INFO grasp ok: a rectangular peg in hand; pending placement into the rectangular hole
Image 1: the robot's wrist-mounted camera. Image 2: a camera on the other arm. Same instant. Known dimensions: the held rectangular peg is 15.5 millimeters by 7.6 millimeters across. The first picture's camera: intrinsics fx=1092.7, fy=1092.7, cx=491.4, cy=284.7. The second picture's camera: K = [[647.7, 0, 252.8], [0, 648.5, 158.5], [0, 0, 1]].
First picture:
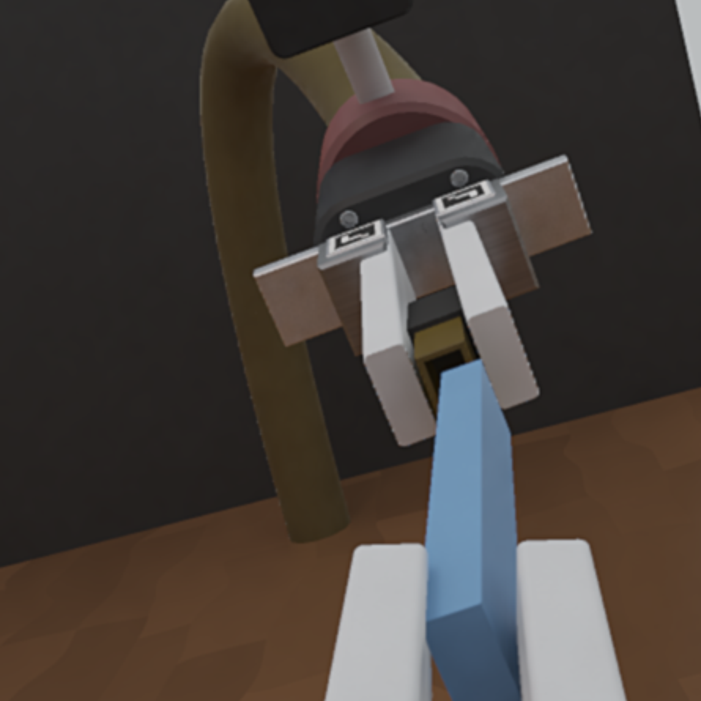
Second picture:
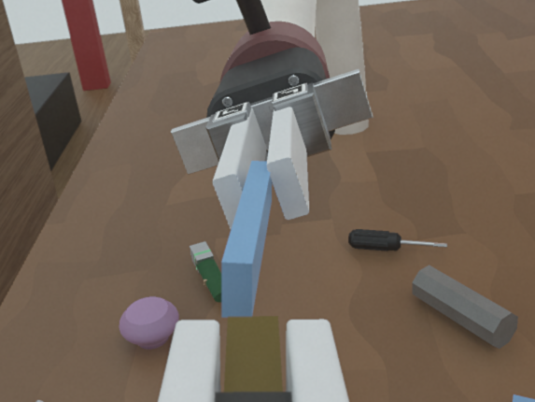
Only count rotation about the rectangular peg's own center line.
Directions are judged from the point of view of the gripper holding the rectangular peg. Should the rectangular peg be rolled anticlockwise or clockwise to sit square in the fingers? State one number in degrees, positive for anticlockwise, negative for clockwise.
-20
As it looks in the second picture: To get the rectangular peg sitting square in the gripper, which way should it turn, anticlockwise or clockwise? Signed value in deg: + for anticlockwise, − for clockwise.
20
